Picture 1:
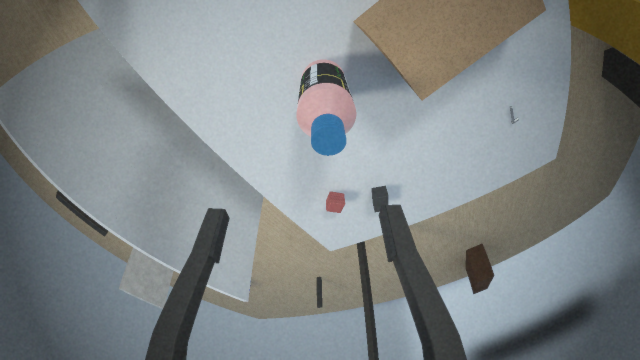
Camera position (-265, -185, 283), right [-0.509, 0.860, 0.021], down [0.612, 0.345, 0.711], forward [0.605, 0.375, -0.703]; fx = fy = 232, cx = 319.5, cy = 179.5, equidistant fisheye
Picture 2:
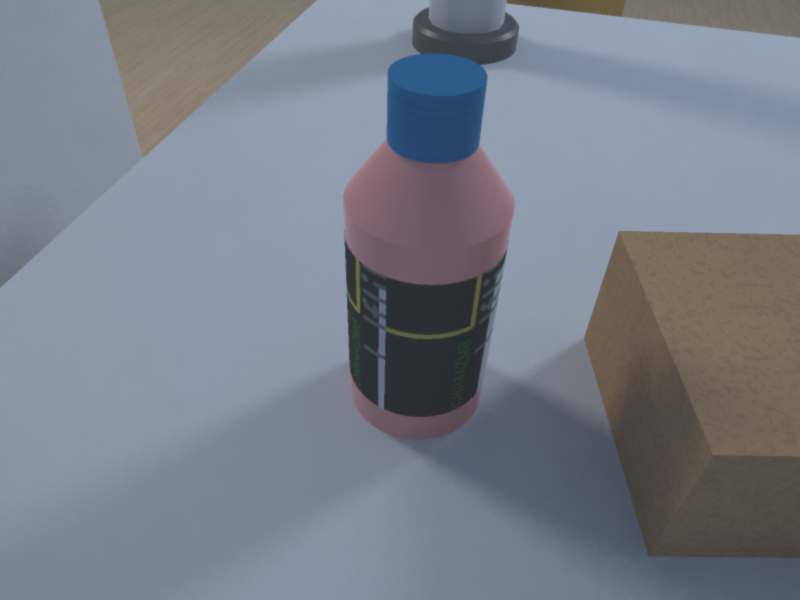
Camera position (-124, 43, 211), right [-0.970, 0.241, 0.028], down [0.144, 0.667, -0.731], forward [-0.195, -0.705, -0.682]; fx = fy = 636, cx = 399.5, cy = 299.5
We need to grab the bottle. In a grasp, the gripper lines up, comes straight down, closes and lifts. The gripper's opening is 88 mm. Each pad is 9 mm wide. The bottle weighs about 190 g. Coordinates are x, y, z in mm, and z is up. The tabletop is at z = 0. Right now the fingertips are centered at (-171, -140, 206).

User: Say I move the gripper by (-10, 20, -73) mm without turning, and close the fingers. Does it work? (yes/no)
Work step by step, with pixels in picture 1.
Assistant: Open fingertips: (278, 140) and (387, 138)
Their height above the table: 133 mm
Way in: clear.
The fingers overlap it by 3 mm from their tips.
Width at the pads: 27 mm
Once gripped, the pads press on it head-on.
Weight: about 190 g
Center of mass: (324, 98), 1 mm horizontally from the middle of where it's gripped
The pads can hold that.
Answer: yes

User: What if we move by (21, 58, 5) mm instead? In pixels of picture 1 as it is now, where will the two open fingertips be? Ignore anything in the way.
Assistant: (299, 258) and (417, 251)

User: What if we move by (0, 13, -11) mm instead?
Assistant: (251, 206) and (391, 202)
